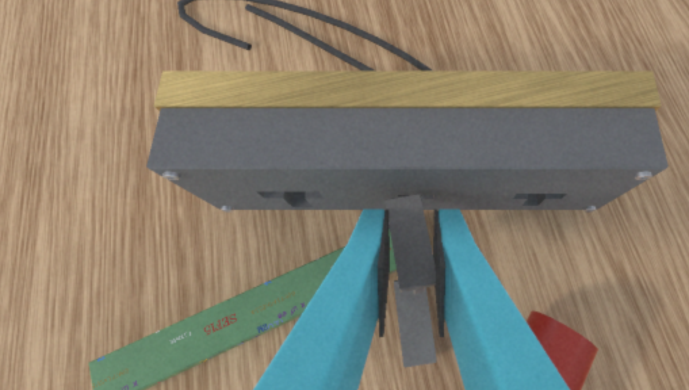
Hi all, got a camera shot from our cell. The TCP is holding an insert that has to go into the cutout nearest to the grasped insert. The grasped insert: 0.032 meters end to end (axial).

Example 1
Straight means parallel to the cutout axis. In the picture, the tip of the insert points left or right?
left
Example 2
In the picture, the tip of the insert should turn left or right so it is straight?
right
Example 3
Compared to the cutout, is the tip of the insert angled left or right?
Left.
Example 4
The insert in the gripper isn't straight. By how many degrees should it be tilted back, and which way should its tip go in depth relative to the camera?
8°, tip toward the camera
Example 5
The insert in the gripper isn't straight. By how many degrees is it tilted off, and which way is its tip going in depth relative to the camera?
8°, tip away from the camera
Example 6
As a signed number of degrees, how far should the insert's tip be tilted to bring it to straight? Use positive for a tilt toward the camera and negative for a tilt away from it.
+8°
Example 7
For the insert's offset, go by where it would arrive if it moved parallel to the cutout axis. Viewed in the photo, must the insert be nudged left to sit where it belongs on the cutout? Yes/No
No
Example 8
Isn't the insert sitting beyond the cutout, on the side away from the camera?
No
